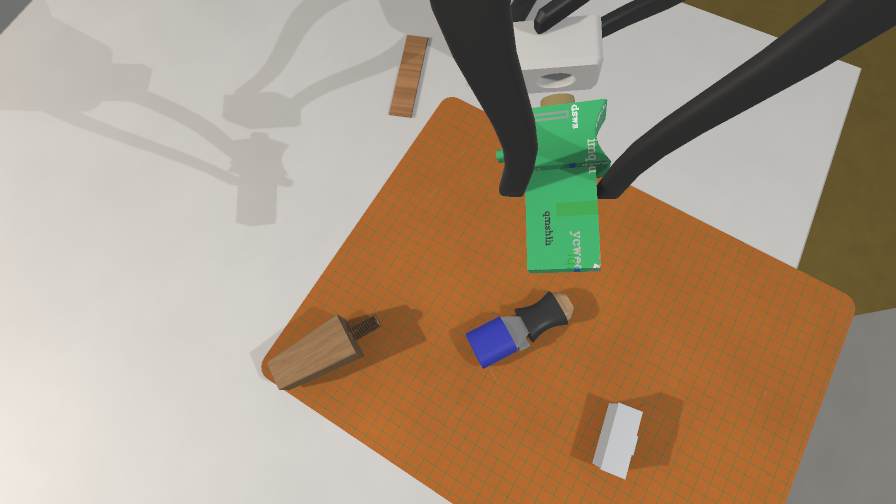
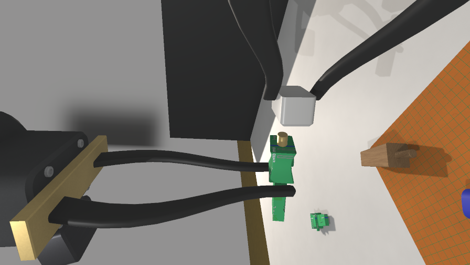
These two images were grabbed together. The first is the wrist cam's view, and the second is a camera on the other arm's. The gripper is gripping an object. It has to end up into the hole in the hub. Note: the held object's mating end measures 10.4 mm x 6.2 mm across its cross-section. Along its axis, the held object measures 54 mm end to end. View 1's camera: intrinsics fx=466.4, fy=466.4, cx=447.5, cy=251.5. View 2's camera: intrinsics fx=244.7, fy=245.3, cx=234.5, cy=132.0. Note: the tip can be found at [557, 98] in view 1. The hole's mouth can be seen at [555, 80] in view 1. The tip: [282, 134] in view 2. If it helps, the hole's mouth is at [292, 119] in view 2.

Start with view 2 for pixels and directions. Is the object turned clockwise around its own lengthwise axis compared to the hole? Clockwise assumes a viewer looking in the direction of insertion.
no

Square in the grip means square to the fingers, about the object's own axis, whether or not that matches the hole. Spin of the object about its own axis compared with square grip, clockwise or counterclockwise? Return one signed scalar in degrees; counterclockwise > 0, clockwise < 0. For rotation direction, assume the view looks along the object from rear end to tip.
+15.7

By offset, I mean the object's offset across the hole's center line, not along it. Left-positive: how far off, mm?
5 mm

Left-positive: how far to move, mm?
-5 mm
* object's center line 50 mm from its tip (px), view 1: [563, 256]
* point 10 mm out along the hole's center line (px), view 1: [556, 109]
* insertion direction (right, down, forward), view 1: [0.02, -0.98, 0.20]
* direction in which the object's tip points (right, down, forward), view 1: [0.01, -0.98, 0.19]
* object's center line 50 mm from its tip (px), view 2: [277, 205]
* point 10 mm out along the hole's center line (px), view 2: [290, 135]
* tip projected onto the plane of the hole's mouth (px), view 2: [283, 119]
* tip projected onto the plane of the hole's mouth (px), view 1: [556, 72]
